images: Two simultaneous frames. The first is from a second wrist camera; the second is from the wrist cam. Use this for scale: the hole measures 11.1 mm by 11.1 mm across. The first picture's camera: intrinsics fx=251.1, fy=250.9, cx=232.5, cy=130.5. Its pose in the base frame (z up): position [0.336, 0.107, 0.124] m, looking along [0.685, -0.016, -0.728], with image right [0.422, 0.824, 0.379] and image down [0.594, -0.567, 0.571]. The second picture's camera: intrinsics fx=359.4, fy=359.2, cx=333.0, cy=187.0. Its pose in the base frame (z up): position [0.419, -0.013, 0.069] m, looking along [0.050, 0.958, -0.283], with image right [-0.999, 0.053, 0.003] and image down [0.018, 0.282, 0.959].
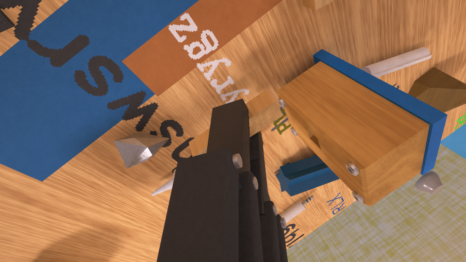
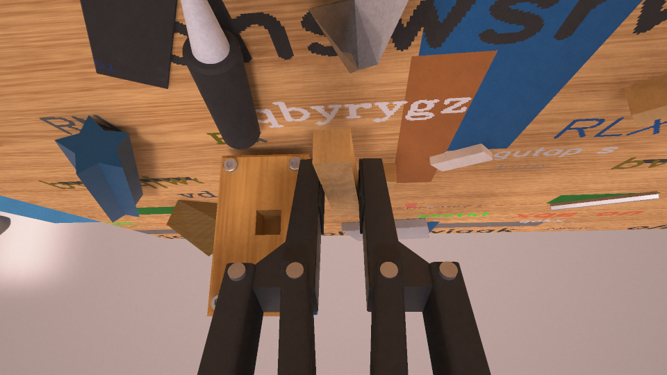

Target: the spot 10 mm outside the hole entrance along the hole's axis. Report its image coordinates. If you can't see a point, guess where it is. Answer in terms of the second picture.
[262, 217]
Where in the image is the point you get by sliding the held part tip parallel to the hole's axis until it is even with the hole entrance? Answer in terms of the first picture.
[291, 90]
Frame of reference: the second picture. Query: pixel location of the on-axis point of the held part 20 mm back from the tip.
[342, 183]
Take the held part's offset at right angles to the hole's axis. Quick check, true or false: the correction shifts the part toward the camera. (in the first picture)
False
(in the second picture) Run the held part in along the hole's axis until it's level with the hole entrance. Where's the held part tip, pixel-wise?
[347, 208]
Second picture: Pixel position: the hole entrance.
[268, 222]
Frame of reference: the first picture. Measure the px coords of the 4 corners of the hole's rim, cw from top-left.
[305, 126], [317, 138], [321, 149], [309, 138]
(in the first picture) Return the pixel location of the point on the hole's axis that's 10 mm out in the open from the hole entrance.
[298, 148]
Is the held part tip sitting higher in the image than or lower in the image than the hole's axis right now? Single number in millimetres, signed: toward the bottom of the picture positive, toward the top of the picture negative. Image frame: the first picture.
-27.0
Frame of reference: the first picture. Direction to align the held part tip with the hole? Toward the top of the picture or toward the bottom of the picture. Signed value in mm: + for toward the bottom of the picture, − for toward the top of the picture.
27.0
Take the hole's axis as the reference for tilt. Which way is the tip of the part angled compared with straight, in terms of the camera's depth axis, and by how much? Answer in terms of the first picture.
Toward the camera, 7°
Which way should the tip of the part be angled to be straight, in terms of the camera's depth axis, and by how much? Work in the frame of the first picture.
Away from the camera, 7°
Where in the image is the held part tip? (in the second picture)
[347, 202]
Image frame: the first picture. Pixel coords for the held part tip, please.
[274, 102]
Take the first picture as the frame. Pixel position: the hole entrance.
[313, 138]
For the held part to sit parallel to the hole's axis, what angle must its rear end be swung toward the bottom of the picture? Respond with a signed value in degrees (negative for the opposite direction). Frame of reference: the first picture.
2
